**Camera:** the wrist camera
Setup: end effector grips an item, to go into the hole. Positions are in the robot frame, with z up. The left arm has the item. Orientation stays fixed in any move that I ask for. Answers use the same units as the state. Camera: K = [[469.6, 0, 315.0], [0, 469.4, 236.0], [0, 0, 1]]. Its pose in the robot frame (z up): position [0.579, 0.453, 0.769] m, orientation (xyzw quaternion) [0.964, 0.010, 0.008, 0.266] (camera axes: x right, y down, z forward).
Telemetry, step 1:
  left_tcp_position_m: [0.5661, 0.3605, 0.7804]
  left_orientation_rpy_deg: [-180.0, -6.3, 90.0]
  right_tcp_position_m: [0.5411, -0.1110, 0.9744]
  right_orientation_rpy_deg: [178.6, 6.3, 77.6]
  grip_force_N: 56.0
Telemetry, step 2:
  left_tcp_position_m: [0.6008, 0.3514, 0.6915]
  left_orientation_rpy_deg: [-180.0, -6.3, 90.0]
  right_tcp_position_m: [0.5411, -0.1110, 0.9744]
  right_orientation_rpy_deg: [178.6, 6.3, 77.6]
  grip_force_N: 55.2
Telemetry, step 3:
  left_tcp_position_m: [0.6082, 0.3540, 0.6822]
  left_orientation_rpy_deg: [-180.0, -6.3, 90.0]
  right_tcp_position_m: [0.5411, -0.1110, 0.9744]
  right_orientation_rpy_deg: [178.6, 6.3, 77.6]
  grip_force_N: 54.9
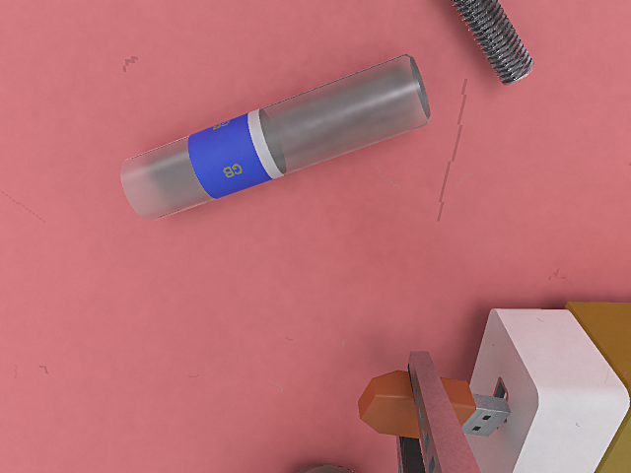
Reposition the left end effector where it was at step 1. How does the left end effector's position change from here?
[-0.0421, 0.0065, 0.0982]
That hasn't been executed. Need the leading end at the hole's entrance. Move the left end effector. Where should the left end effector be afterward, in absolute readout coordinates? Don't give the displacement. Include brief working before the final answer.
Now at [0.6082, 0.3540, 0.6822]
Move by [0.0023, -0.0005, -0.0054]
x: 0.6082 + 0.0023 = 0.6105
y: 0.3540 - 0.0005 = 0.3535
z: 0.6822 - 0.0054 = 0.6768
So: [0.6105, 0.3535, 0.6768]
